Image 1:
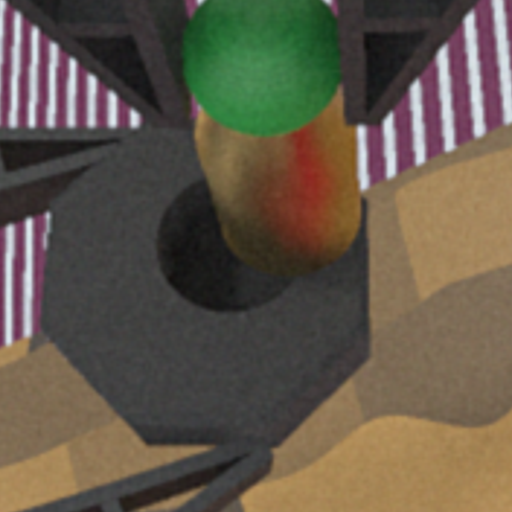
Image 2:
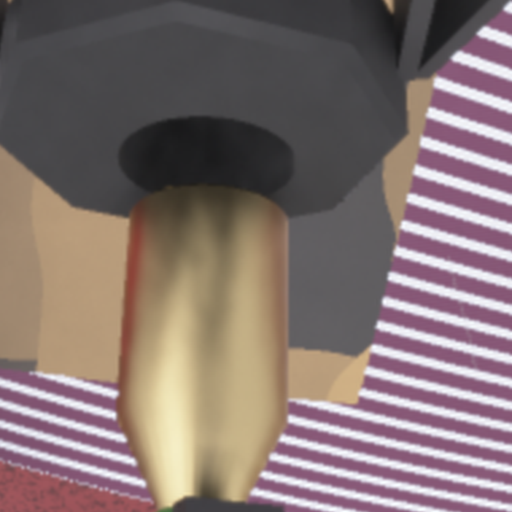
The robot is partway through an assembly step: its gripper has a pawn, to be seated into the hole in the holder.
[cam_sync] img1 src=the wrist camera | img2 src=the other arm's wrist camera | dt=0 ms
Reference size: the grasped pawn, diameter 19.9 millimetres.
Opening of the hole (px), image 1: (230, 241)
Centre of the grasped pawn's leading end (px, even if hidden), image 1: (290, 211)
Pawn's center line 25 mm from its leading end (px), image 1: (277, 134)
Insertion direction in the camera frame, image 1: [0.02, 0.51, 0.86]
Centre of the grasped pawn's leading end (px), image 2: (208, 219)
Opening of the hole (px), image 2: (207, 163)
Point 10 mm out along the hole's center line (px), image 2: (203, 238)
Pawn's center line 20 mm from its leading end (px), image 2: (203, 369)
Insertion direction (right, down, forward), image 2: [0.00, -0.79, 0.61]
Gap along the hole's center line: 2.9 mm
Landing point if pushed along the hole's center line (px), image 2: (209, 199)
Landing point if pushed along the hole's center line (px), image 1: (291, 218)

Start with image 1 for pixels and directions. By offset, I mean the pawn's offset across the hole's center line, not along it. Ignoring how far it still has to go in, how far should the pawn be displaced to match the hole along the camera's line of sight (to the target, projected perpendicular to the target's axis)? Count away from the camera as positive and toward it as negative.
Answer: -1.2 mm

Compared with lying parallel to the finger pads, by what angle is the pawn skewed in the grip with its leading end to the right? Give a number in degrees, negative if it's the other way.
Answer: 0
